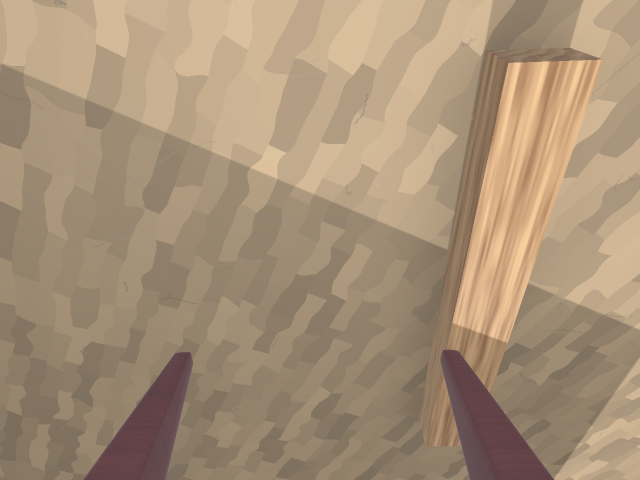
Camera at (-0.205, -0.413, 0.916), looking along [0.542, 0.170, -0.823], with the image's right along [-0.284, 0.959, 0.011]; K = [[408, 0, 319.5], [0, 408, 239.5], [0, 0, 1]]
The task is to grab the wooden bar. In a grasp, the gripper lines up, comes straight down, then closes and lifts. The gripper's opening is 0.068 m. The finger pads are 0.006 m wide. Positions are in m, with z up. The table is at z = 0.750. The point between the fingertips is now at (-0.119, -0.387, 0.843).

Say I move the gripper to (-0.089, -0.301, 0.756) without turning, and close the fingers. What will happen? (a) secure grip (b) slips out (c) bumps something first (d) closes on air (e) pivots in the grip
a

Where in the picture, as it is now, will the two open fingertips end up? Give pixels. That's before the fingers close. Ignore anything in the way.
(394, 289) and (523, 288)

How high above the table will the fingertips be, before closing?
0.006 m

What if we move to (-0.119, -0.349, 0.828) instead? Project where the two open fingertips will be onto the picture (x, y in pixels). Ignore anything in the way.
(327, 343) and (540, 341)

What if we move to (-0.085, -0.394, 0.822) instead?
(175, 370) and (365, 368)
